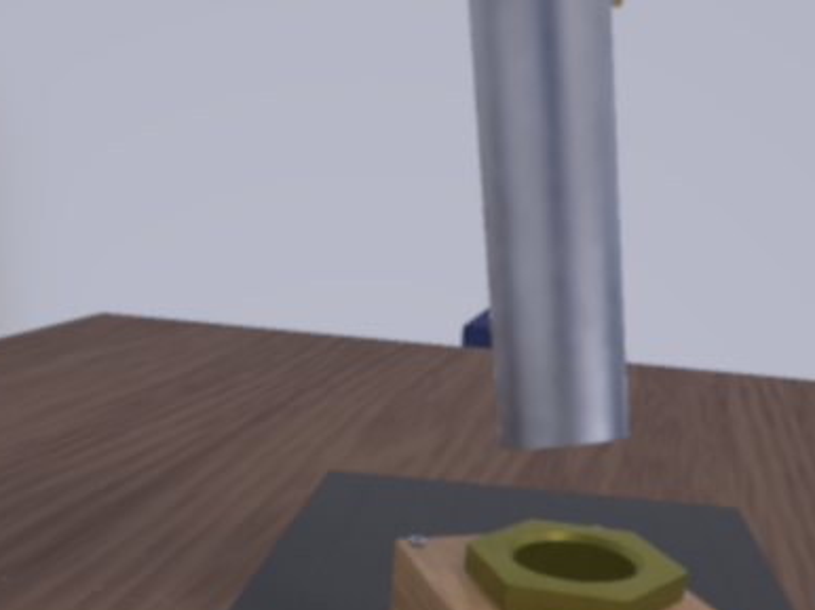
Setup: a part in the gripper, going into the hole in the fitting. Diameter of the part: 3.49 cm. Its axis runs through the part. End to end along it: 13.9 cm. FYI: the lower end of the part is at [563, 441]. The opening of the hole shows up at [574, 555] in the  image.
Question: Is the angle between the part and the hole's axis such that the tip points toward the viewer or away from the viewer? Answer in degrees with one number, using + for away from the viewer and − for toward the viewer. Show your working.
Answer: If it were straight, the part would be seen about 76° from end-on
It's seen about 86° from end-on
Its upper end leans 86 - 76 = 10° away from the viewer, so its tip points toward the viewer
Final answer: -10

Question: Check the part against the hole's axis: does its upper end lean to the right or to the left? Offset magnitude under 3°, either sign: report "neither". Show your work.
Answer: Tip at [563, 441]
50 mm back along its center line: [552, 249]
If it were straight, that would be at [589, 247]
The difference has a component of 37.8 px to the left
At about 3.93 px/mm, that's 37.8 / 3.93 = 9.6 mm
Its upper end leans asin(9.6 / 50) = 11° that way, so its tip points to the right
Final answer: Left

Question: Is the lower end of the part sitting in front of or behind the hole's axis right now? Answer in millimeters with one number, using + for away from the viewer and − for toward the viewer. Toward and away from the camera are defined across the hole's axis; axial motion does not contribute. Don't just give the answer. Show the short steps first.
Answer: Tip at [563, 441], hole at [574, 555]
Gap along the axis ≈ 31.6 mm
Pushed straight in, it lands at [548, 549]
Its miss has a component of 3.4 px away from the viewer
Scale that way ≈ 1.22 px/mm
Offset = 3.4 / 1.22 = 2.8 mm
Final answer: 2.8
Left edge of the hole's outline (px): [513, 548]
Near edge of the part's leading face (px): [559, 446]
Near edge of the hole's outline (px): [572, 578]
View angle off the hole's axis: 69°
